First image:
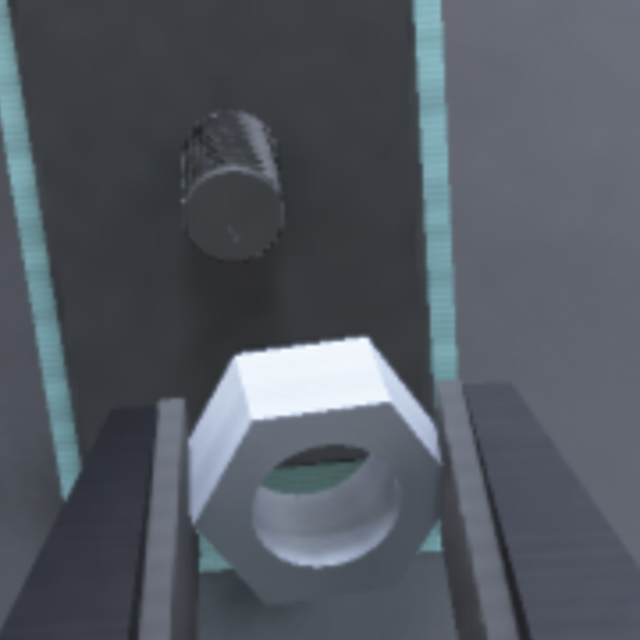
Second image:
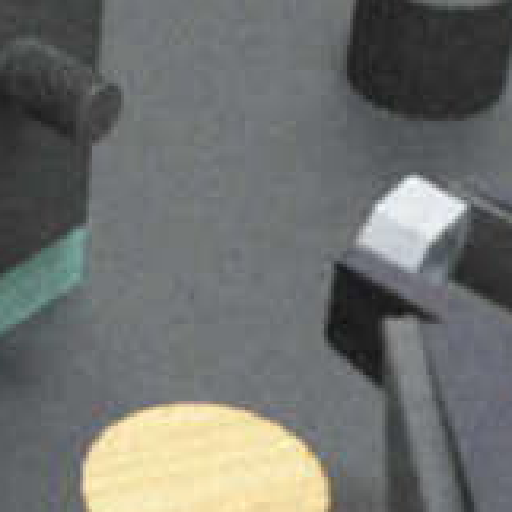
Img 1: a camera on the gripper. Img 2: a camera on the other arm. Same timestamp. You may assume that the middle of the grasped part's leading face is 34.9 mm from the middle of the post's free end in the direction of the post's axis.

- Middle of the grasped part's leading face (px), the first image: [305, 437]
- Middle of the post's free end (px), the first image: [233, 216]
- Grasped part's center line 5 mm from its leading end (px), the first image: [320, 487]
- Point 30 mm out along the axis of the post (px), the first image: [243, 409]
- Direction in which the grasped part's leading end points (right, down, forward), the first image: [-0.11, -0.56, 0.82]
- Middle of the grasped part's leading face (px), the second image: [377, 239]
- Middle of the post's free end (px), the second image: [100, 115]
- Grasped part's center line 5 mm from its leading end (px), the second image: [419, 262]
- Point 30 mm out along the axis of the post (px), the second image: [318, 236]
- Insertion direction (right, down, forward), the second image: [-0.73, -0.47, 0.50]
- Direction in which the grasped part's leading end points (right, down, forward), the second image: [-0.79, -0.49, 0.37]
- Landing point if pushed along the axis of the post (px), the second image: [122, 99]
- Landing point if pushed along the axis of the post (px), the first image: [280, 206]
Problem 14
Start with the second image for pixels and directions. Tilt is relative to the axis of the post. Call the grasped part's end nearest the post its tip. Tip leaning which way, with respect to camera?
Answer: Toward the camera.
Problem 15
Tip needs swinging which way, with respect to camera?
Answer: Away from the camera.
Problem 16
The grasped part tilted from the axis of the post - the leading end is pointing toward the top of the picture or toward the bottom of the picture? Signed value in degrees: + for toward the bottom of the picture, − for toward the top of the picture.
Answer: 0
